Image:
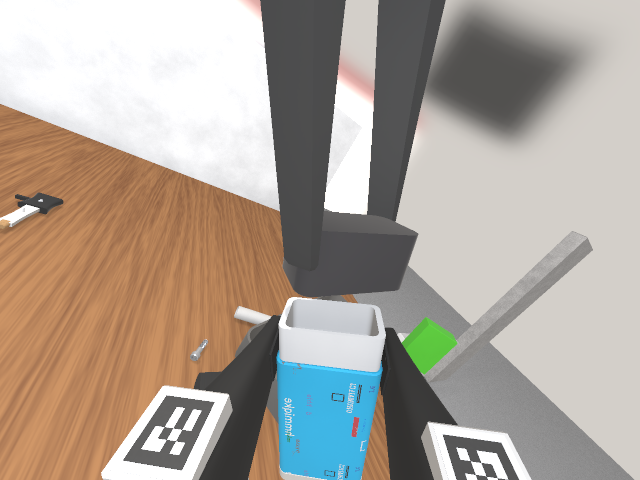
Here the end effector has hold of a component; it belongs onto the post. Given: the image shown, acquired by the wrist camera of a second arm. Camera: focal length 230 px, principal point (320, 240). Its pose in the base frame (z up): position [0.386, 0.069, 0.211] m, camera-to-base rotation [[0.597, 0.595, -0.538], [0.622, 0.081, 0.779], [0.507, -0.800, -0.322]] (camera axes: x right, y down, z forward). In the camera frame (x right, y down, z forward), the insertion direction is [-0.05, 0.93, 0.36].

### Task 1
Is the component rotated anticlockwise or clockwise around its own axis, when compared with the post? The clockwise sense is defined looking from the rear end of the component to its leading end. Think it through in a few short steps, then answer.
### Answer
Across its leading end, its midline runs from (287, 278) to (386, 274)
Matched to the post, that would run from (287, 264) to (397, 287)
So it's rolled about 28° anticlockwise
So: Anticlockwise
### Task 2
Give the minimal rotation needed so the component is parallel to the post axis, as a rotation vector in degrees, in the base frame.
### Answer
[6, -4, 1]
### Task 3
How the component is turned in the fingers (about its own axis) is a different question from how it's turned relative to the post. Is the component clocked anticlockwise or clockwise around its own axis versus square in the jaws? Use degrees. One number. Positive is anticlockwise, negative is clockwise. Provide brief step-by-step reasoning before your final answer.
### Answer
Across its leading end, its midline runs from (287, 278) to (386, 274)
Square in the fingers, that would run from (301, 293) to (369, 264)
So it's rolled about 26° clockwise
So: -26
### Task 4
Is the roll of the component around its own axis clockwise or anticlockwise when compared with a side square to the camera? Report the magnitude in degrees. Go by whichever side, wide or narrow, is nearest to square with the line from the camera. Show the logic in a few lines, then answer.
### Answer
Across its leading end, its midline runs from (287, 278) to (386, 274)
Square to the camera, that would run from (288, 262) to (398, 290)
So it's rolled about 33° anticlockwise
So: 33° anticlockwise
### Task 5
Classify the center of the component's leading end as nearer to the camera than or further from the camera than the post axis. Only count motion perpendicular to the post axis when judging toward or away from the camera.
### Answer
Further
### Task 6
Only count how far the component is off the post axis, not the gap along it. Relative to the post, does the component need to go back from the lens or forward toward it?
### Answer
Forward toward the lens, 6.5 mm.
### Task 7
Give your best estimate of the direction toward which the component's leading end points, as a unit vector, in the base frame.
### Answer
[0.27, 0.22, -0.94]
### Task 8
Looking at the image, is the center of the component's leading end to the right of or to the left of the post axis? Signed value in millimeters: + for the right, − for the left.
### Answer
2.4
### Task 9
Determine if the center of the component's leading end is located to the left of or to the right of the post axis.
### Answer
Right
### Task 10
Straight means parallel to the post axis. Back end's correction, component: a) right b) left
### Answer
b
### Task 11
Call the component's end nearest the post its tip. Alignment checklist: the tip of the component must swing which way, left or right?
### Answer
right
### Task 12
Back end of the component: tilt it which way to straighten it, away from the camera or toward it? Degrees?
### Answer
Toward the camera, 2°
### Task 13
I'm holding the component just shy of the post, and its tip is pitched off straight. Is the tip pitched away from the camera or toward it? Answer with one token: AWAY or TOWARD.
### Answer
TOWARD
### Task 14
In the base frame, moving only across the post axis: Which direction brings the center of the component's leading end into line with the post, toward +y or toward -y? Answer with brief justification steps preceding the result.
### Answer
Move to the right ≈ -2.4 mm, along [0.69, 0.55, 0.47]
Move further from the camera ≈ -6.5 mm, along [-0.64, 0.77, 0.04]
y: -2.4 × 0.55 + -6.5 × 0.77 = -6.3 mm
So: -y
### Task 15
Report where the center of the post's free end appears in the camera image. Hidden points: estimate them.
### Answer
(332, 315)
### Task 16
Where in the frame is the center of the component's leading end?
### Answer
(341, 276)
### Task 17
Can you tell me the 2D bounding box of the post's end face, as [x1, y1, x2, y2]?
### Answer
[276, 296, 387, 340]
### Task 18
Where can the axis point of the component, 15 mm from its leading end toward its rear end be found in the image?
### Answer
(350, 241)
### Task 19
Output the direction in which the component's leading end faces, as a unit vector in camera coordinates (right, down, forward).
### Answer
[-0.18, 0.93, 0.33]
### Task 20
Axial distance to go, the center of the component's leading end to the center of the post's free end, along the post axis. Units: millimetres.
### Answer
14.5 mm
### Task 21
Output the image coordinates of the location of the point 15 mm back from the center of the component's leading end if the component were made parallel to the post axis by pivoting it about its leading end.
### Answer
(344, 241)
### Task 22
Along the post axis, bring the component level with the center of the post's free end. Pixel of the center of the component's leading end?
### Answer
(339, 306)
